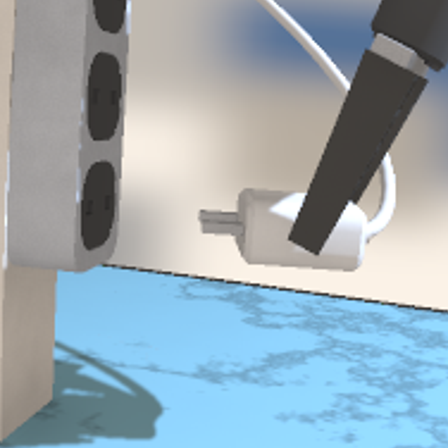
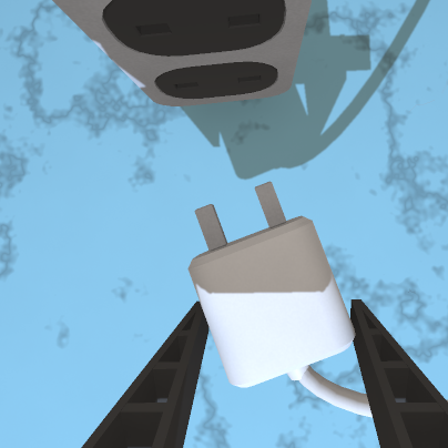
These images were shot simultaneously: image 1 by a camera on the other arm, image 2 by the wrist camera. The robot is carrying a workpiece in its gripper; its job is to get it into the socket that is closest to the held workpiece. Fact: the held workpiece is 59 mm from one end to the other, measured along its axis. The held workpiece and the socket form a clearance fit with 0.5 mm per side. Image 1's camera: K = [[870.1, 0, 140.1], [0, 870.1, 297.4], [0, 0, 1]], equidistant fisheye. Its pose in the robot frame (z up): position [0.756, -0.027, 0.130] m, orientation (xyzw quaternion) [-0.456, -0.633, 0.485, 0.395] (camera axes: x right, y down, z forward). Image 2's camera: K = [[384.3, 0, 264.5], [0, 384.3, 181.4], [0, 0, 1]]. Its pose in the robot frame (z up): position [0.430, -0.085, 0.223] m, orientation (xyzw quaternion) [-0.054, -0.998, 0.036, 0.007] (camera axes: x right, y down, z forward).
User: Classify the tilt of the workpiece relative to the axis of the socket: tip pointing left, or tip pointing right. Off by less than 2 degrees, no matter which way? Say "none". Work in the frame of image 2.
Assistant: left

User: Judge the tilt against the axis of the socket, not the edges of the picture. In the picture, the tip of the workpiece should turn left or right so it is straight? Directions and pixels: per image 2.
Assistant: right

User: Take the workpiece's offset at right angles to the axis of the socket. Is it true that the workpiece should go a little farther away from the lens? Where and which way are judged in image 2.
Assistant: No

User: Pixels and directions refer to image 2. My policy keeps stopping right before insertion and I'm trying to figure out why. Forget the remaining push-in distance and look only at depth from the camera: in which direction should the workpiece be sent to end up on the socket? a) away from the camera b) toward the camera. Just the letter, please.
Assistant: b

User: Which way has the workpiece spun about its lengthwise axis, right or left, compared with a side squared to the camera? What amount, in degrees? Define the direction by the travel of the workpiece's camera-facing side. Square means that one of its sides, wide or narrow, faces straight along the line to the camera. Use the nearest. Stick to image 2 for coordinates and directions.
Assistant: 6 degrees left
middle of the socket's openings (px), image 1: [99, 205]
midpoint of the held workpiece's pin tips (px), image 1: [200, 220]
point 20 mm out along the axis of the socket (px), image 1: [149, 209]
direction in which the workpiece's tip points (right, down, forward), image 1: [-1.00, -0.07, 0.01]
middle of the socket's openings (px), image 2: [218, 82]
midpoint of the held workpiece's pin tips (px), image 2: [233, 195]
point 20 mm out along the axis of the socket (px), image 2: [224, 139]
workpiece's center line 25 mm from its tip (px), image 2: [258, 263]
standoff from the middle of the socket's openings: 39 mm
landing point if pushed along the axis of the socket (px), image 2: [221, 84]
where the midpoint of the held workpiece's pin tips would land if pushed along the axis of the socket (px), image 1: [99, 211]

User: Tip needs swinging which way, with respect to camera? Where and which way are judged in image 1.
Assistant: Away from the camera.

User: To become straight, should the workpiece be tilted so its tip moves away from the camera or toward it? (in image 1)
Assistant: It should be tilted so its tip moves away from the camera.
